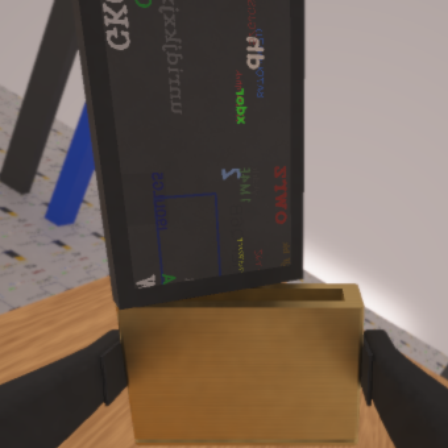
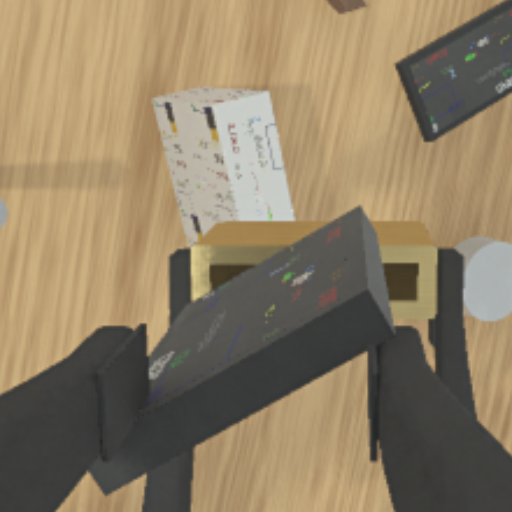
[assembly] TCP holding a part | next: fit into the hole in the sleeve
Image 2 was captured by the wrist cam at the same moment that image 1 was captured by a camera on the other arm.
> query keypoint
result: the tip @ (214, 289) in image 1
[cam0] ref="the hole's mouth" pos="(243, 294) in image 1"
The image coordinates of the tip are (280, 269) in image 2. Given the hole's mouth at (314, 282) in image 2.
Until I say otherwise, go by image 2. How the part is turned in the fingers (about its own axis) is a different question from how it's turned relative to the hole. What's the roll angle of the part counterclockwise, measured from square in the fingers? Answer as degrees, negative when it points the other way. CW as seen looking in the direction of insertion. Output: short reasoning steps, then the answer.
Across its tip, its midline runs from (272, 255) to (289, 282)
Square in the fingers, that would run from (280, 253) to (281, 285)
So it's rolled about 30° counterclockwise
So: 30
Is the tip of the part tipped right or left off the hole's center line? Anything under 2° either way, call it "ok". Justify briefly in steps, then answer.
Tip at (280, 269)
50 mm back along its center line: (263, 315)
If it were straight, that would be at (262, 316)
The difference has a component of 1.3 px right
At about 4.77 px/mm, that's 1.3 / 4.77 = 0.3 mm
Its tail end leans asin(0.3 / 50) = 0° that way
So: ok
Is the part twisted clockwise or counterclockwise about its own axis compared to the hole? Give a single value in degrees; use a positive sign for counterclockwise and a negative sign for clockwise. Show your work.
Across its tip, its midline runs from (272, 255) to (289, 282)
Matched to the hole, that would run from (280, 253) to (281, 285)
So it's rolled about 30° counterclockwise
So: 30
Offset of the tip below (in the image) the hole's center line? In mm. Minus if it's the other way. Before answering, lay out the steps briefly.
Tip at (280, 269), hole at (314, 282)
Gap along the axis ≈ 0.3 mm
Pushed straight in, it lands at (280, 269)
Its miss has a component of 13.6 px up in the image
Scale that way ≈ 3.72 px/mm
Offset = 13.6 / 3.72 = 3.7 mm
So: -3.7
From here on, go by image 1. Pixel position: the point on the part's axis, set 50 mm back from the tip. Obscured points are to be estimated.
(202, 95)
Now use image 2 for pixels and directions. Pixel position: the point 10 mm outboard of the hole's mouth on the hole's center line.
(312, 291)
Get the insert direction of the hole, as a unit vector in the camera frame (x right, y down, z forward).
[0.00, -0.23, 0.97]
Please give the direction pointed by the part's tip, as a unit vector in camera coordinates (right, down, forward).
[0.00, -0.23, 0.97]
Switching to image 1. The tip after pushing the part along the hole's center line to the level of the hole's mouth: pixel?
(214, 290)
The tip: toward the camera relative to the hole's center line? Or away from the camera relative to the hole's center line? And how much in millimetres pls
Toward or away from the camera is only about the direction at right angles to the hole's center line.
away, 4.9 mm
